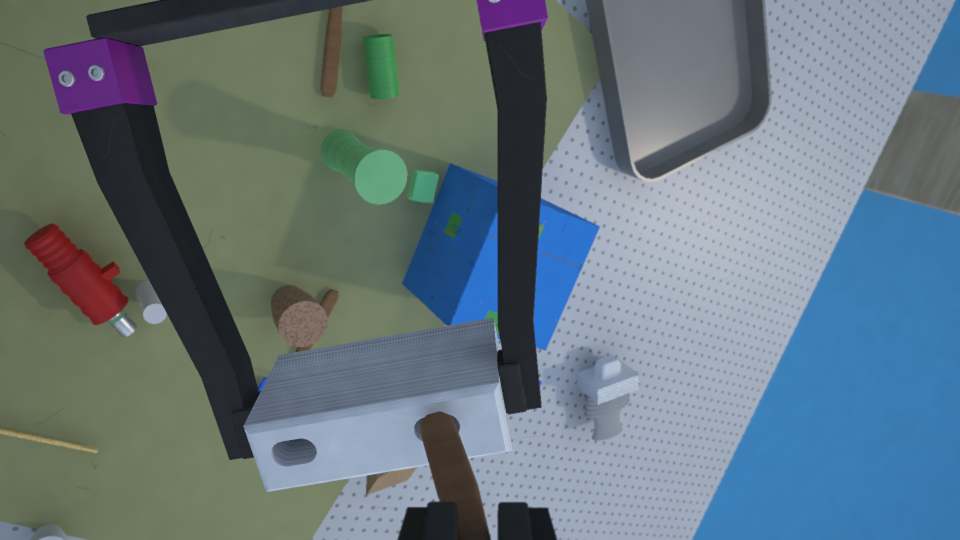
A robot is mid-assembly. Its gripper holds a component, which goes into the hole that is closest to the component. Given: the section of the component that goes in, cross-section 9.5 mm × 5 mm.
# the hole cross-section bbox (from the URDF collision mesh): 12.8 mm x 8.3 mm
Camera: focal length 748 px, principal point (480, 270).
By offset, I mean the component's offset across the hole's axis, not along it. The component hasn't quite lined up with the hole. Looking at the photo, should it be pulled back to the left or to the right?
It should be pulled back to the right.

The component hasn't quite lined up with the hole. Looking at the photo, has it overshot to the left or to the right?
It has overshot to the left.

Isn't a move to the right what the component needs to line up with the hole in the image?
Yes

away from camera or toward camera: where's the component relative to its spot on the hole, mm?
toward camera, 3.9 mm

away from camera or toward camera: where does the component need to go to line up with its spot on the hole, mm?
away from camera, 3.9 mm

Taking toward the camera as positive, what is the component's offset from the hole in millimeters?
3.9 mm

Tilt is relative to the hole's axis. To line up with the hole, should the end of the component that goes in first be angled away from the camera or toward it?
toward

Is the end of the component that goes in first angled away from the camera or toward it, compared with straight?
away

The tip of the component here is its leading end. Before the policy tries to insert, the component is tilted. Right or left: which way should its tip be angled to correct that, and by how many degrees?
Right, 10 degrees

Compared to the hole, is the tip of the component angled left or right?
Left.

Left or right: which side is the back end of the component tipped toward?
Right
